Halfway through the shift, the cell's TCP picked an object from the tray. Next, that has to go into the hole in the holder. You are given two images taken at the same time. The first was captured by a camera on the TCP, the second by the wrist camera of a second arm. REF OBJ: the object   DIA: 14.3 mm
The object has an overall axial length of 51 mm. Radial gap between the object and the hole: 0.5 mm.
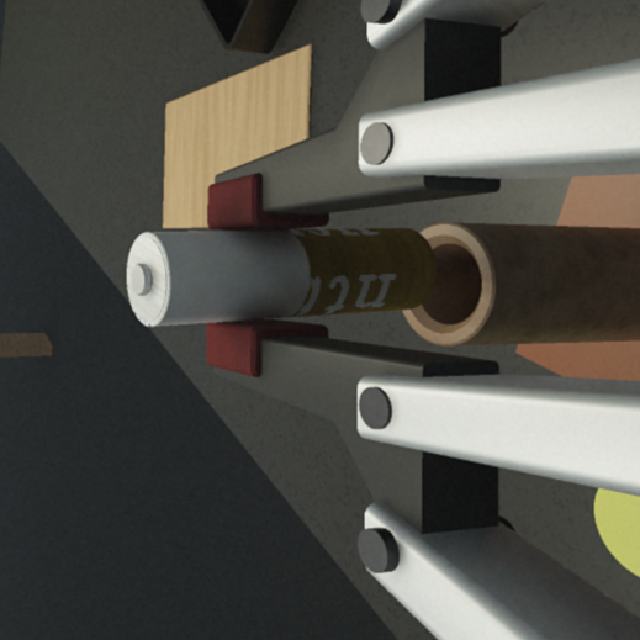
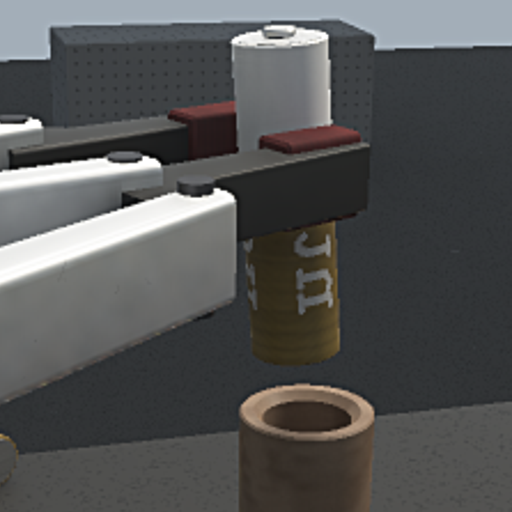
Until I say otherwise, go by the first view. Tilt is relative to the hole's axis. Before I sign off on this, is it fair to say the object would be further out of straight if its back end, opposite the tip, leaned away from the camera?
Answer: No
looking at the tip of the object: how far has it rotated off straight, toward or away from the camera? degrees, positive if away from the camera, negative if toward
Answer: +4°
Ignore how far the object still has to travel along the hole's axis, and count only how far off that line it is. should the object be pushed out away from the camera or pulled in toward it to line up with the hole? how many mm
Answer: pushed out away from the camera, 5.3 mm
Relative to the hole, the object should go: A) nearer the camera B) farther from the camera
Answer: B
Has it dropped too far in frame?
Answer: No
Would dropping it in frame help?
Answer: Yes
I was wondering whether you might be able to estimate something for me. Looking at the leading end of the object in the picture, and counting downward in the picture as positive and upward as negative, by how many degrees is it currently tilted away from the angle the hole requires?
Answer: -2°
